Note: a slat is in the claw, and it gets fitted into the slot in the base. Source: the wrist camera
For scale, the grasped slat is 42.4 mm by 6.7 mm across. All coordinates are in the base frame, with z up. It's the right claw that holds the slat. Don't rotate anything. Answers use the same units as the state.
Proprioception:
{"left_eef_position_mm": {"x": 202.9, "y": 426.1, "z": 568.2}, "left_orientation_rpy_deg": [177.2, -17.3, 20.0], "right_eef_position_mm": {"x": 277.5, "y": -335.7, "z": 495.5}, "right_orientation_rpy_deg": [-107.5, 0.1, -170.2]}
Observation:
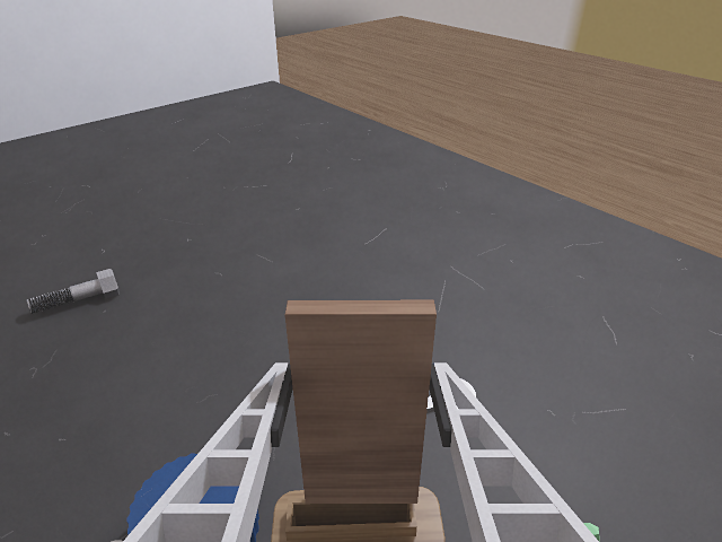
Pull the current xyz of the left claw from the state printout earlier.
{"x": 202.9, "y": 426.1, "z": 568.2}
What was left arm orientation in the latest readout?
[177.2, -17.3, 20.0]
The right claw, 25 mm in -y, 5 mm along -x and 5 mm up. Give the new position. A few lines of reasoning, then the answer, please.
Now at {"x": 277.5, "y": -335.7, "z": 495.5}
Move by {"x": -5.0, "y": -25.0, "z": 5.0}
x: 277.5 - 5.0 = 272.5
y: -335.7 - 25.0 = -360.7
z: 495.5 + 5.0 = 500.5
=> {"x": 272.5, "y": -360.7, "z": 500.5}
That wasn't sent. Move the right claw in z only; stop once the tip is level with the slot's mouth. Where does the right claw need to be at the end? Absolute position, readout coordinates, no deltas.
{"x": 277.5, "y": -335.7, "z": 491.9}
